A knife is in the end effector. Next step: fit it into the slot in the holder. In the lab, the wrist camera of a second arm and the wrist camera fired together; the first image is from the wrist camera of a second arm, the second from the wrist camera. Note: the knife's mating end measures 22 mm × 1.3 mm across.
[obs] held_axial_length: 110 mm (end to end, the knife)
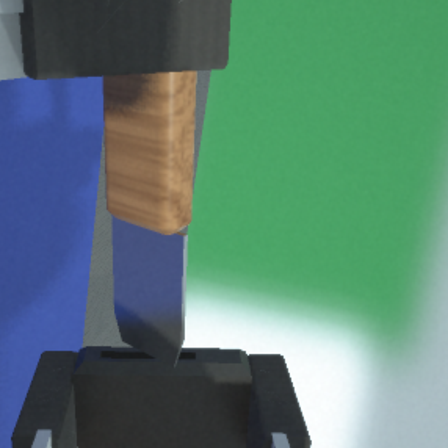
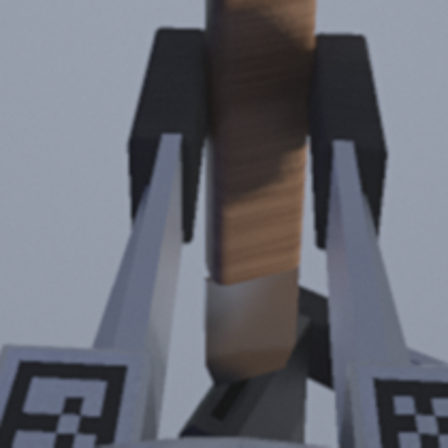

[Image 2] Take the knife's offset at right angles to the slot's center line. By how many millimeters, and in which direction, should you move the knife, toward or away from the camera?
1.0 mm away from the camera
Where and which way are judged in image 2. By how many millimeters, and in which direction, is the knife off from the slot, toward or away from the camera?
1.0 mm toward the camera
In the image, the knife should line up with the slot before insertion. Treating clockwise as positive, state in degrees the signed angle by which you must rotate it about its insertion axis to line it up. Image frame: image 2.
-41°
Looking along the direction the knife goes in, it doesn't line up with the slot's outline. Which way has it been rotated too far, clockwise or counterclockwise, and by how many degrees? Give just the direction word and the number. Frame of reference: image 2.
clockwise 41
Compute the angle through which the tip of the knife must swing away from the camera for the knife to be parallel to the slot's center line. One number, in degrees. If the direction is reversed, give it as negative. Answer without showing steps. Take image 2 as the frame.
-1
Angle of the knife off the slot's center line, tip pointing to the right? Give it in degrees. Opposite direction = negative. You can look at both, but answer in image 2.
-1
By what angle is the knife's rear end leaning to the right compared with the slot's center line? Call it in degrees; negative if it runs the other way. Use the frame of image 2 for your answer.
1
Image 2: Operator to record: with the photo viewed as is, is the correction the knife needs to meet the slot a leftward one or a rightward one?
Leftward
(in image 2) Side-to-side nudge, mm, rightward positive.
-1.7 mm
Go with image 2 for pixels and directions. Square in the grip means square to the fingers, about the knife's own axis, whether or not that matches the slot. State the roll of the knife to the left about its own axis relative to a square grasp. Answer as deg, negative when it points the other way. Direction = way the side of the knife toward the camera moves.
-21
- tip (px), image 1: (147,353)
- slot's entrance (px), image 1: (148,355)
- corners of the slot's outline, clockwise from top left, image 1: (101,351), (195,352), (195,359), (99,358)
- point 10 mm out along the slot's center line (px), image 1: (148,320)
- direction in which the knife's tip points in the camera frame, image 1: [-0.02, 0.90, 0.43]
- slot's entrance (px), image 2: (242,378)
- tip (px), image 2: (249,376)
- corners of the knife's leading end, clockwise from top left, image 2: (214,385), (283,365), (284,367), (215,387)
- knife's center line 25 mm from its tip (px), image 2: (252,299)
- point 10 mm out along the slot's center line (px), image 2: (242,348)
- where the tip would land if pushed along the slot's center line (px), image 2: (249,381)
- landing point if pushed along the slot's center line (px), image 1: (147,359)
